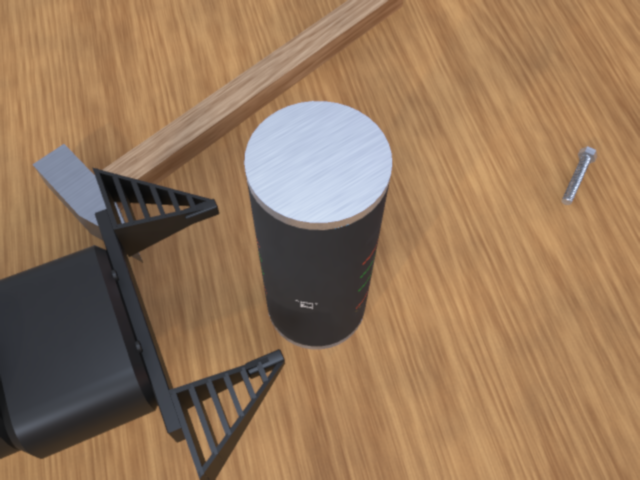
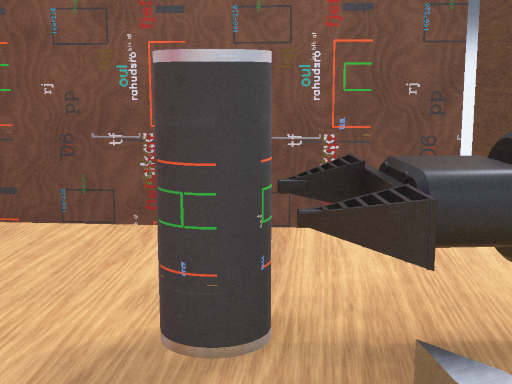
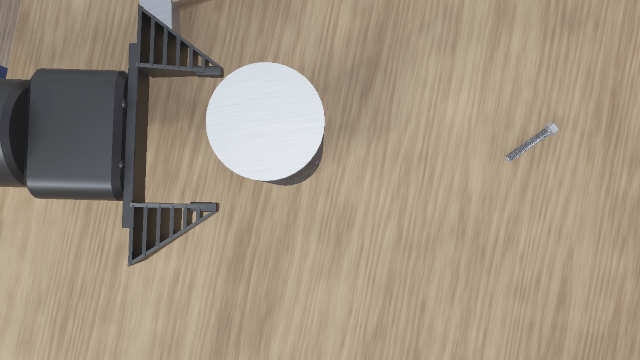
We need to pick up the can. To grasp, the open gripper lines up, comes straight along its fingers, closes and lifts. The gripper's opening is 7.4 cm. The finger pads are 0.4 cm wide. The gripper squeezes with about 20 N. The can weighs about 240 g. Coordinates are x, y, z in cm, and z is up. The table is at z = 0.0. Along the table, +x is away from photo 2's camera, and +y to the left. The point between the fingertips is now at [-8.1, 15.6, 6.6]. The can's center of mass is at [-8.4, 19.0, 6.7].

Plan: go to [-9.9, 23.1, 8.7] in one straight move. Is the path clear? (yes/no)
no
